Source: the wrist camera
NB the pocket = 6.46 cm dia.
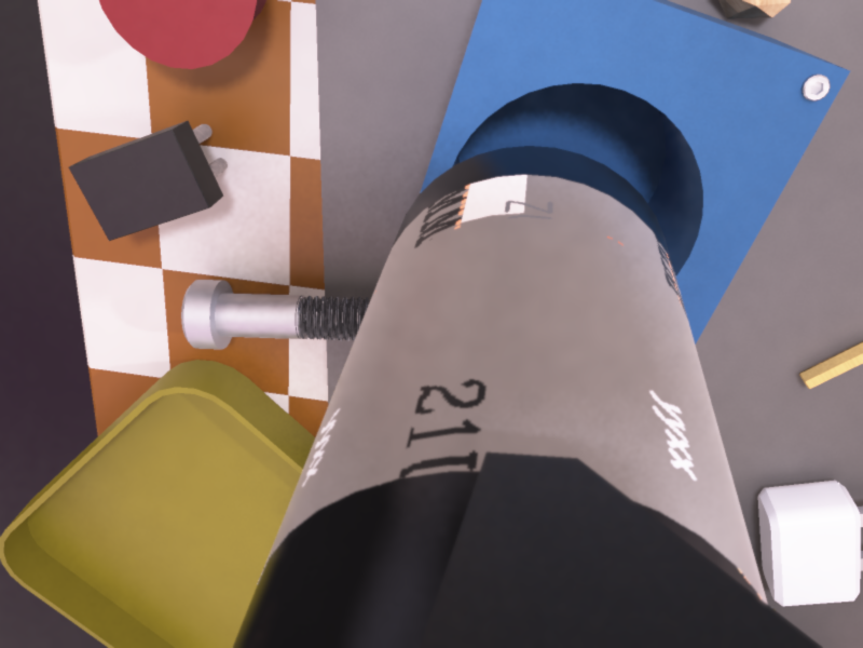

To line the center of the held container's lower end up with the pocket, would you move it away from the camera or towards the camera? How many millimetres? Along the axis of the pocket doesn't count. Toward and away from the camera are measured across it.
4.7 mm towards
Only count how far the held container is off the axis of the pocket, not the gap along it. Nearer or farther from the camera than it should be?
farther
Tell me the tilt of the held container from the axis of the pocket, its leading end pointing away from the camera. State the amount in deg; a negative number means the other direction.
-5
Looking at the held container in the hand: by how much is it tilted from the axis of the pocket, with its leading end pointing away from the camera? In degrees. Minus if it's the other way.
-5
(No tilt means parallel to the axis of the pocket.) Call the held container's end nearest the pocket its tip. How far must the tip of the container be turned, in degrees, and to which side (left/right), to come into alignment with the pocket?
2 degrees, left
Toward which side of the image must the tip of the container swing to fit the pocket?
Left
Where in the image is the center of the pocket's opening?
[570, 215]
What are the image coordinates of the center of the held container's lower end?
[526, 274]
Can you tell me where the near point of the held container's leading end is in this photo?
[513, 153]
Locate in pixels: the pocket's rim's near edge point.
[560, 84]
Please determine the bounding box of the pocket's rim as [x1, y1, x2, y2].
[443, 83, 703, 328]
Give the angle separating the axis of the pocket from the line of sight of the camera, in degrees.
19
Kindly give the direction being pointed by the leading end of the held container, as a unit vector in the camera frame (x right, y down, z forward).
[0.14, -0.53, 0.84]
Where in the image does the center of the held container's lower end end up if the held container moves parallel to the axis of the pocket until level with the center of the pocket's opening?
[526, 237]
